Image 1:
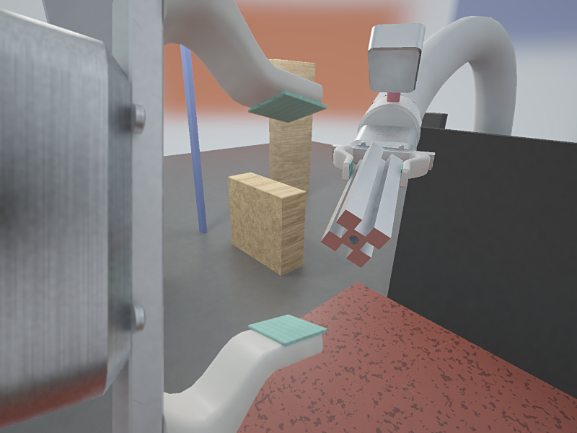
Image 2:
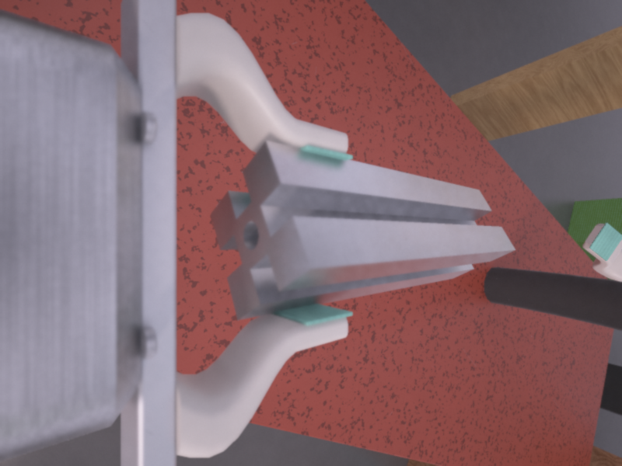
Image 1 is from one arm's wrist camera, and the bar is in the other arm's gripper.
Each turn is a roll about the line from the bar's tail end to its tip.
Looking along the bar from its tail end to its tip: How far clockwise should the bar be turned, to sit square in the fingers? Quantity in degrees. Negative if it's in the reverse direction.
29
